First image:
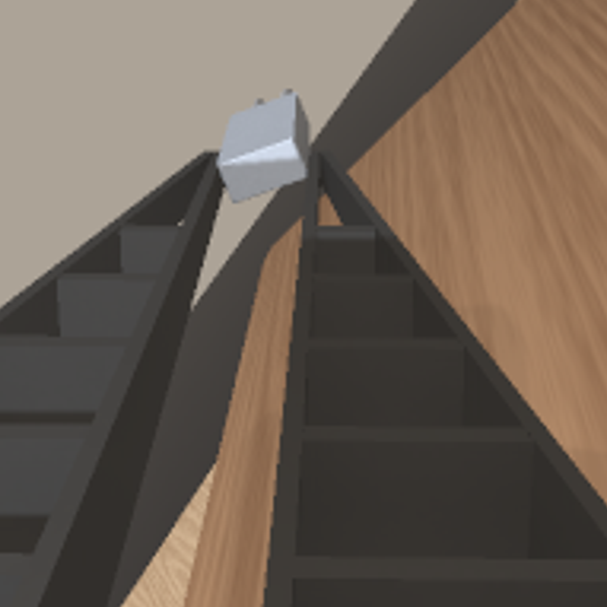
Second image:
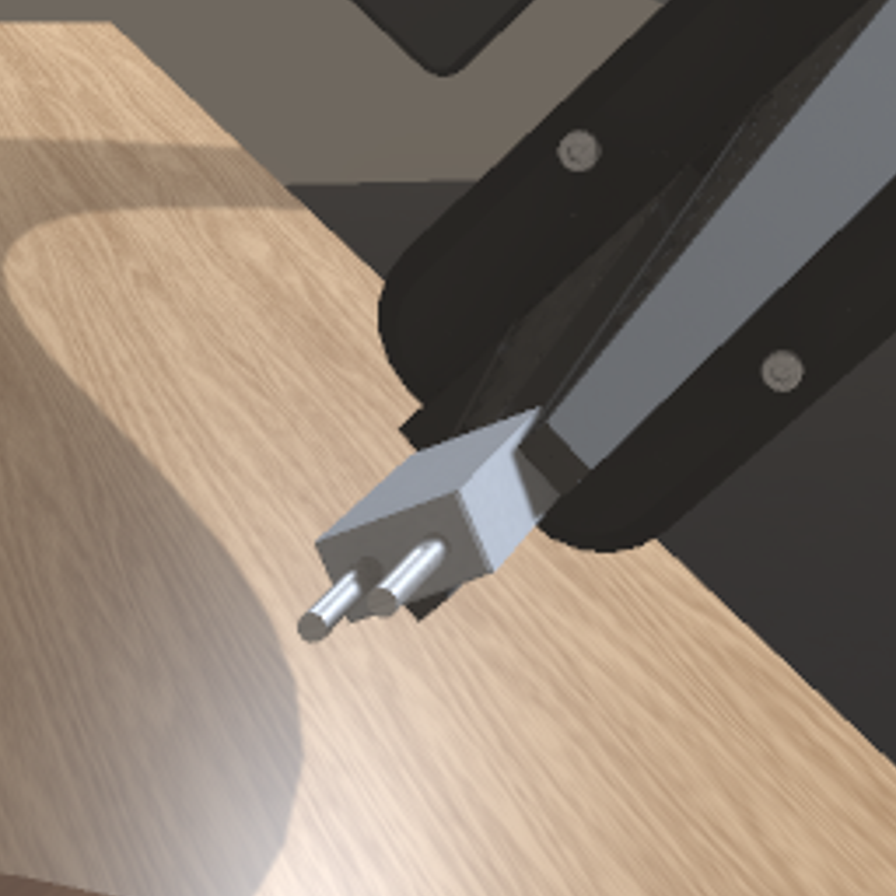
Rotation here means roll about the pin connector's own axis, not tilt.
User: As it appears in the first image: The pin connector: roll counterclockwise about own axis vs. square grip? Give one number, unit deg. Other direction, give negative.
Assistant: 20
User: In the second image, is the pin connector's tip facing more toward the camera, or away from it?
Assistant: toward
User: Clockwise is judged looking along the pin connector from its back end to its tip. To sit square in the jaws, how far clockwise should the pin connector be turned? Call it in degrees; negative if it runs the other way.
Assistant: 20
